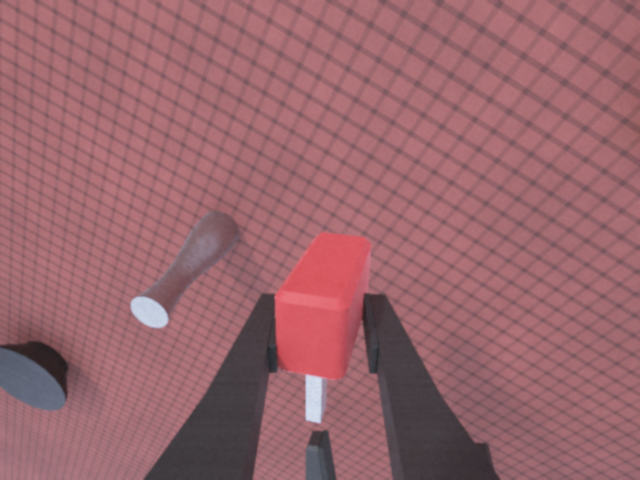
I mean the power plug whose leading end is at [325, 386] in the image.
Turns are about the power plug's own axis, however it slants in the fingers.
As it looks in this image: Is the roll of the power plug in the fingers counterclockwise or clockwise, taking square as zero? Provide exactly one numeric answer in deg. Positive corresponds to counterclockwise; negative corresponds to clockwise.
-14

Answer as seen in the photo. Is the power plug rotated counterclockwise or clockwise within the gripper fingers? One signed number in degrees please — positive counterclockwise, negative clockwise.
-14

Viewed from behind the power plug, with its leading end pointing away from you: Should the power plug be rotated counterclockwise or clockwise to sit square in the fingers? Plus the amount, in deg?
Counterclockwise, 14°
